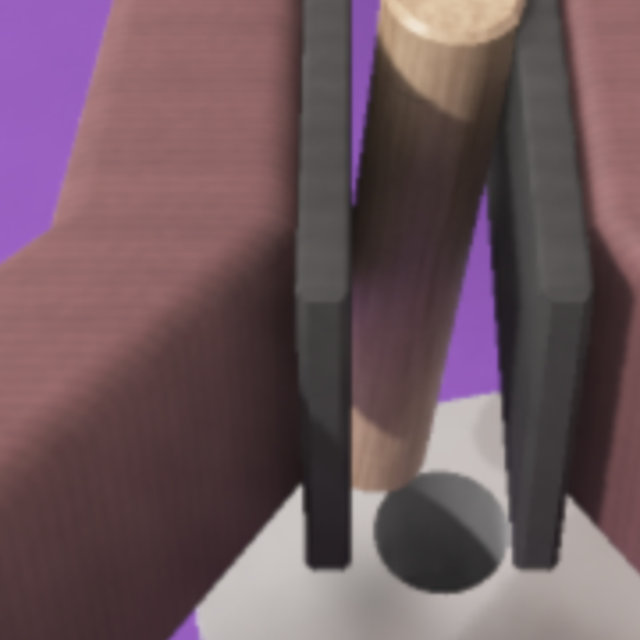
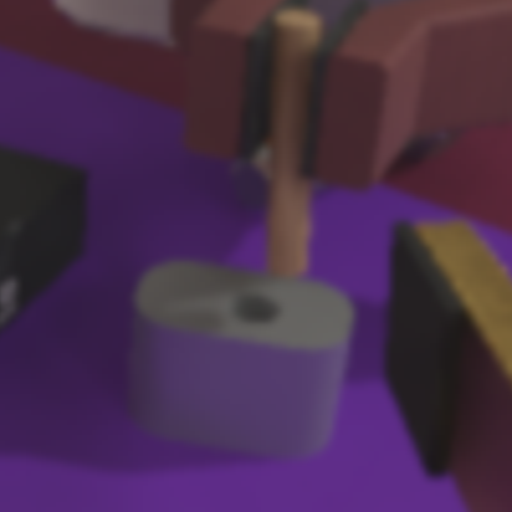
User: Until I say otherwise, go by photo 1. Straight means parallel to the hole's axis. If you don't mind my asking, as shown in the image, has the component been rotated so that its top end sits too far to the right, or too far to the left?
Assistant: Its top end sits 5° too far to the right.
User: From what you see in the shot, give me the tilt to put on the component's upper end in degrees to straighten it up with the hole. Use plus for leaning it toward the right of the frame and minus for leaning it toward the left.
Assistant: -5°
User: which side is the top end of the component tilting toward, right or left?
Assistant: right
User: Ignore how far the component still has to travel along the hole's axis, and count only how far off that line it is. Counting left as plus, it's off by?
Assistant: 5.0 mm
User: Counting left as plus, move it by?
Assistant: -5.0 mm
